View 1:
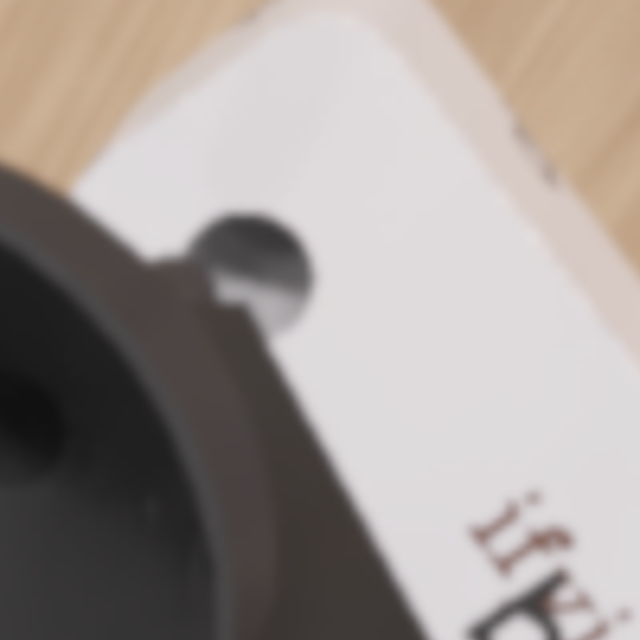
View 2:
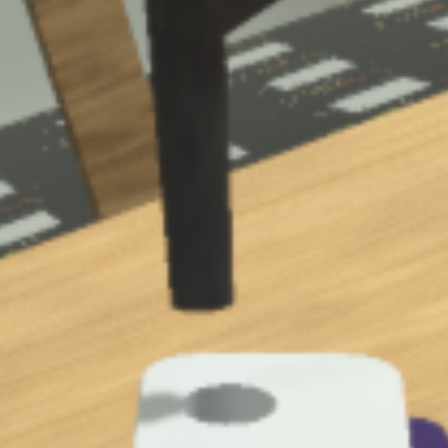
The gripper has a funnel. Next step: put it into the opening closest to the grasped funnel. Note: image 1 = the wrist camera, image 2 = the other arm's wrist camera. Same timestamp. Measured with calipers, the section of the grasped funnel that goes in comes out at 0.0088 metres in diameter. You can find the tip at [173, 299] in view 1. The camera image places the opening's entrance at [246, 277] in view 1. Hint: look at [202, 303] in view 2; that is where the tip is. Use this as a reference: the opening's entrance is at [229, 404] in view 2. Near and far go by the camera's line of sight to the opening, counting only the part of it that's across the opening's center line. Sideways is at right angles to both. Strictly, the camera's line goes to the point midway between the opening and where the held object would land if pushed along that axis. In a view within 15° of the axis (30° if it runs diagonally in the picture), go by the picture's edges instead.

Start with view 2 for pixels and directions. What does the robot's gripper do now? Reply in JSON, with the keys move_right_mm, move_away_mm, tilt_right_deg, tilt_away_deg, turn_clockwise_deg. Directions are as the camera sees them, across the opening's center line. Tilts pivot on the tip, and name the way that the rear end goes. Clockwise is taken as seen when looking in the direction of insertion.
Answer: {"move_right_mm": 2.8, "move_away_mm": -3.4, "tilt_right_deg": 2, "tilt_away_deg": -7, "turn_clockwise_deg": 0}
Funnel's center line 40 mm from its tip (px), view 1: [24, 417]
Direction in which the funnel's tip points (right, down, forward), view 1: [0.31, -0.19, 0.93]
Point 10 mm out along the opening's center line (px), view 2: [228, 320]
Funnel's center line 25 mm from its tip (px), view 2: [188, 68]
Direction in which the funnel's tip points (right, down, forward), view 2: [0.04, 0.89, 0.45]
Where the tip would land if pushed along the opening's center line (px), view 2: [204, 391]
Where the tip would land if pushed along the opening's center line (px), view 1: [190, 265]
